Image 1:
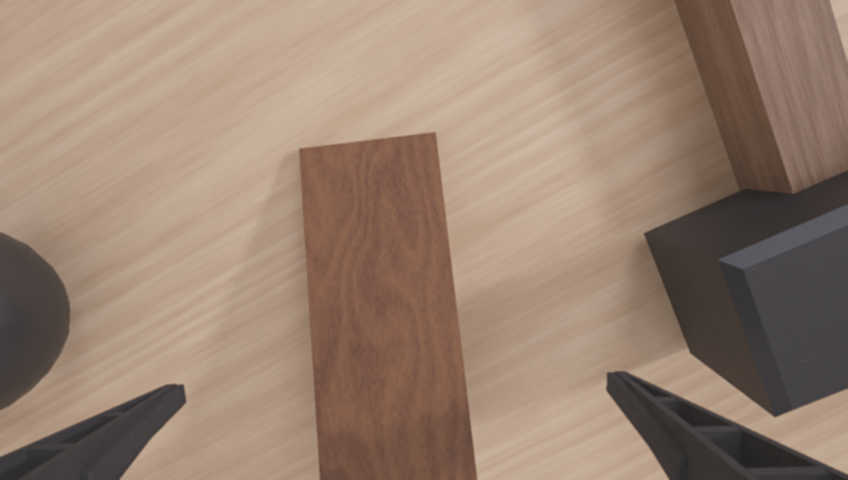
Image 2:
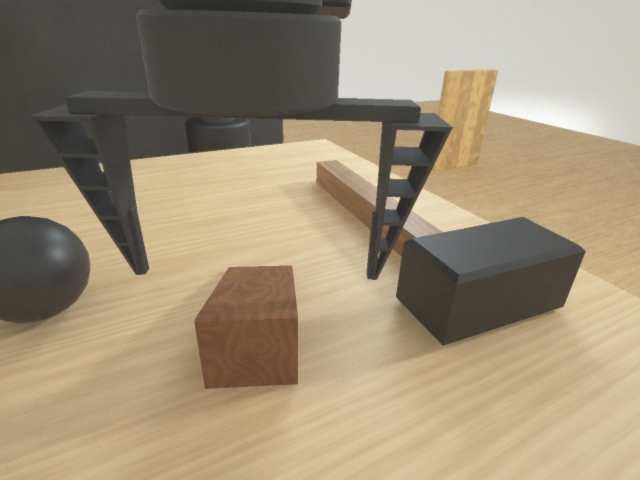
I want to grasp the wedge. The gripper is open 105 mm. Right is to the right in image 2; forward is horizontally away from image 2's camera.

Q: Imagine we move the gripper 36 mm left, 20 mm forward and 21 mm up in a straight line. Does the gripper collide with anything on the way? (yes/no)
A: no
